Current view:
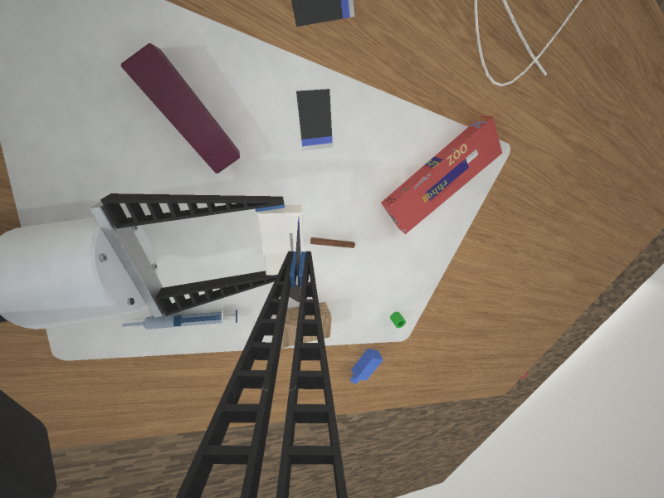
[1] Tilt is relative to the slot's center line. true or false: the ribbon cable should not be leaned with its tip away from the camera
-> true

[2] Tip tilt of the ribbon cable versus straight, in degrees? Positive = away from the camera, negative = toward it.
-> +3°

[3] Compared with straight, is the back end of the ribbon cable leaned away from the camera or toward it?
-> Toward the camera

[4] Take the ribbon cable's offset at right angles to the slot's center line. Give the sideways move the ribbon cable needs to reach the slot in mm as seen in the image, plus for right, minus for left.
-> -4.8 mm

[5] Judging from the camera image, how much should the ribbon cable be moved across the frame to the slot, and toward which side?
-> 4.8 mm toward the left

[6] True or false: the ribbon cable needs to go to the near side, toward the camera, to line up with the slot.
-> False
